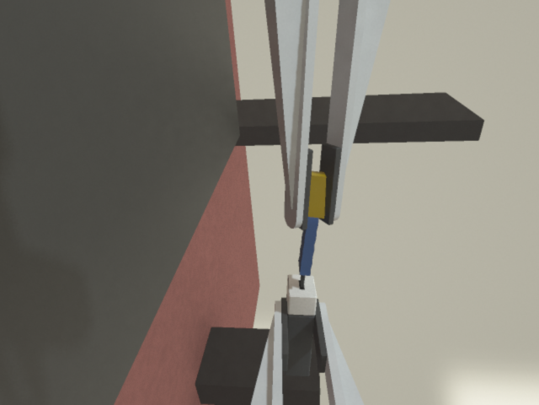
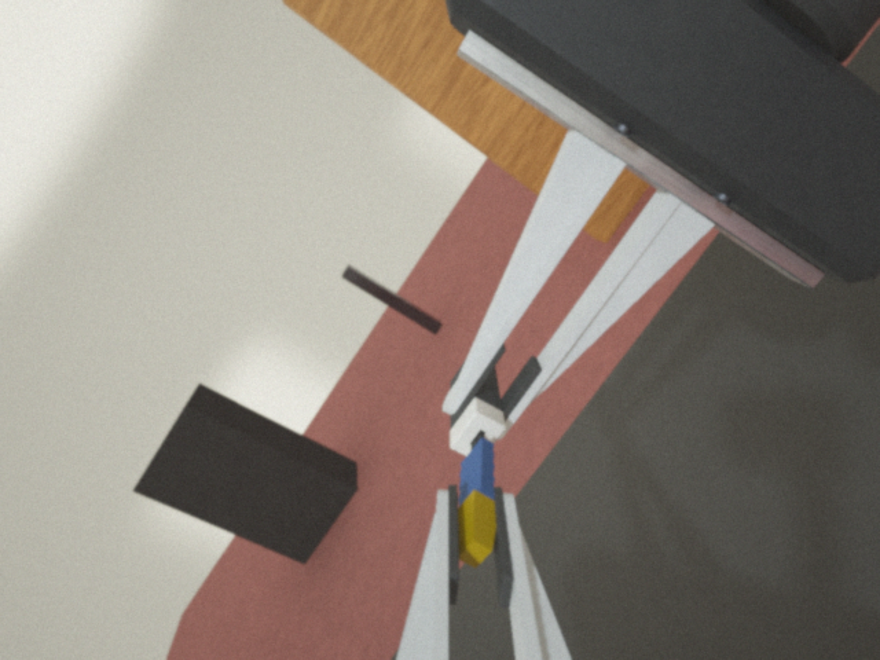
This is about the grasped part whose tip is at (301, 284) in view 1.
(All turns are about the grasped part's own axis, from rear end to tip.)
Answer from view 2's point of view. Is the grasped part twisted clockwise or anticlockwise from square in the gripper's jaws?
clockwise

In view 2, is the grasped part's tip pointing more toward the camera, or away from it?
away

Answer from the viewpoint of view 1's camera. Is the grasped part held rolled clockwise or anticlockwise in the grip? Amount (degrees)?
clockwise, 29 degrees

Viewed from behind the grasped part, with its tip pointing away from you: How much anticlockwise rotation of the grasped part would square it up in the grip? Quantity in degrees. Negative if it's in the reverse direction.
29

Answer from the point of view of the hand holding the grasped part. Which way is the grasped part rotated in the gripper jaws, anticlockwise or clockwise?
clockwise
